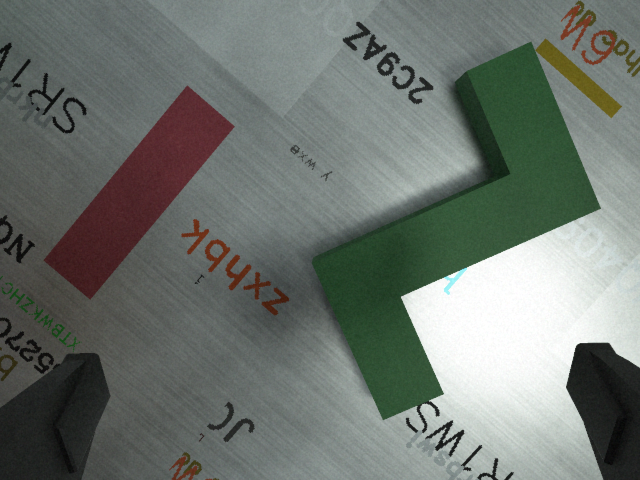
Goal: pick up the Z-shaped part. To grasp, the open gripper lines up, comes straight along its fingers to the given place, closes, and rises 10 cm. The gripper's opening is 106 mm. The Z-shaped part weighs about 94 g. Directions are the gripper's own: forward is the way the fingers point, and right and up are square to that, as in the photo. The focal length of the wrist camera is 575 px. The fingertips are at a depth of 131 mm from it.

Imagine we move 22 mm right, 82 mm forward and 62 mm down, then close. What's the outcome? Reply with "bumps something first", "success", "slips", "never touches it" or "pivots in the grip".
success

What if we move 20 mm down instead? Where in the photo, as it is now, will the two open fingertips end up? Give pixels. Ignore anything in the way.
[123, 437] and [554, 430]
